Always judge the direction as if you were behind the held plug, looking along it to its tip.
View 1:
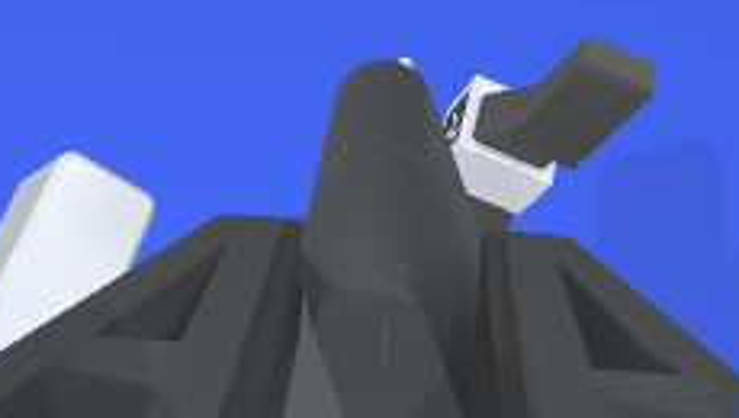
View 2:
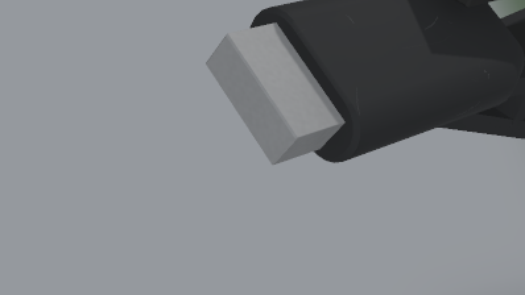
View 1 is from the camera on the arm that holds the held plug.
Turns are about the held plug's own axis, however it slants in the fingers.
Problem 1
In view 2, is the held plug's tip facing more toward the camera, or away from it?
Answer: toward

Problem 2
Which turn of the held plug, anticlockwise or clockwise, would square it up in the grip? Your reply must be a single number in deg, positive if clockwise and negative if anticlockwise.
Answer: 23
